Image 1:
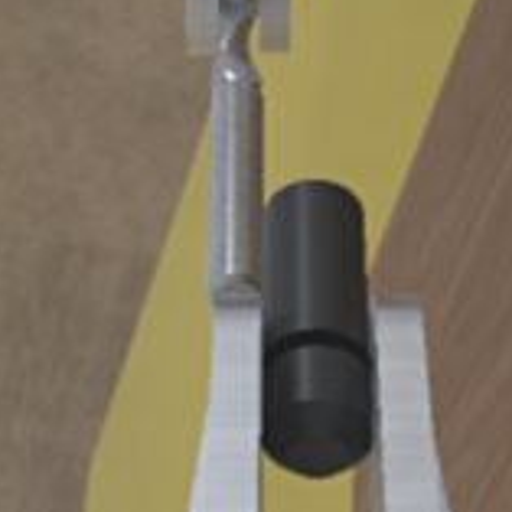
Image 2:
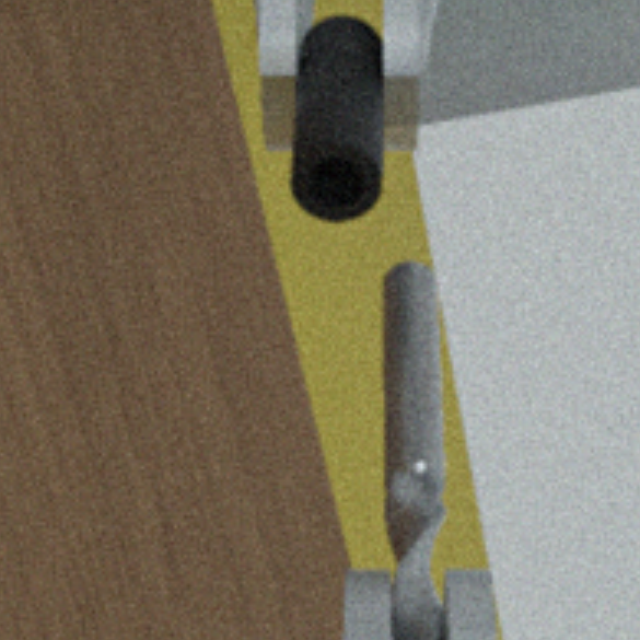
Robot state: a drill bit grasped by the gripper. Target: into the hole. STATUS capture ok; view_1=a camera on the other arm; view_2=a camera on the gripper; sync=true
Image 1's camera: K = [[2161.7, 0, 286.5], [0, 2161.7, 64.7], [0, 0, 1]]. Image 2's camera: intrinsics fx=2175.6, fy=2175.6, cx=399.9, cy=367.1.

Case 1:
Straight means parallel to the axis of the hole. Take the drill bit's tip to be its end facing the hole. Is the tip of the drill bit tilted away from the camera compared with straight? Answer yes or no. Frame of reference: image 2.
no

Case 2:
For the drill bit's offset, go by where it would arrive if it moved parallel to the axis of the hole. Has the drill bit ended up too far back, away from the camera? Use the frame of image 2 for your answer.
Yes

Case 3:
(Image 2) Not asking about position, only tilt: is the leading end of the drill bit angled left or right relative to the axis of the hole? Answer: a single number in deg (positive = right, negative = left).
-1

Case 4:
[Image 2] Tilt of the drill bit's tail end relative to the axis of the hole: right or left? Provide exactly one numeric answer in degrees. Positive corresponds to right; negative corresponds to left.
1

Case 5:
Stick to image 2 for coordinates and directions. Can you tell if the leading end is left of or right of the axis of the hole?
Right

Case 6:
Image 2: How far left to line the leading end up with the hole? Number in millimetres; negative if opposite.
6
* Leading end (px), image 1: [235, 299]
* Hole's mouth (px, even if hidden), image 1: [314, 217]
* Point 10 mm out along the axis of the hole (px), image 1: [312, 132]
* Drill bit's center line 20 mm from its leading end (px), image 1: [237, 142]
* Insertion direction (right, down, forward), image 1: [0.00, 0.61, -0.79]
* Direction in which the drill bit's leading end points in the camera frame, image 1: [0.01, 0.59, -0.81]
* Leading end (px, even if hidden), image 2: [409, 280]
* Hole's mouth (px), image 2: [336, 183]
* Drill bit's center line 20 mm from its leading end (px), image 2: [413, 433]
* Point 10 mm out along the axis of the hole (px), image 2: [332, 250]
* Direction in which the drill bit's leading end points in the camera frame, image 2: [-0.01, -0.62, 0.78]
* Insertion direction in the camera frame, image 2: [0.00, -0.60, 0.80]
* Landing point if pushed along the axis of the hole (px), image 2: [409, 275]
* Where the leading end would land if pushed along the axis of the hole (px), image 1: [235, 305]

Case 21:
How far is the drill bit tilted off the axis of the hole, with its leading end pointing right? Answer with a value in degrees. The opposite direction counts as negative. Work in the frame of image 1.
1
